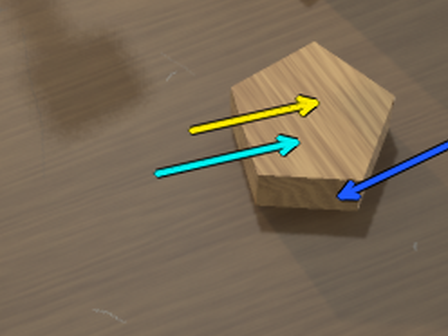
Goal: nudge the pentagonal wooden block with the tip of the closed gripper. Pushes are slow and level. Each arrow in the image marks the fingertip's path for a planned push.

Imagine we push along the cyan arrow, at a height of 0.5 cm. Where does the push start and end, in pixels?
From (157, 173) to (295, 142)

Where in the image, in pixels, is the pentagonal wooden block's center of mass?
(310, 131)

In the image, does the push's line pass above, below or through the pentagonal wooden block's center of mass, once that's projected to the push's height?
Through it

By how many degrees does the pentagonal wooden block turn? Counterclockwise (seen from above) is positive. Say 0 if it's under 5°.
0
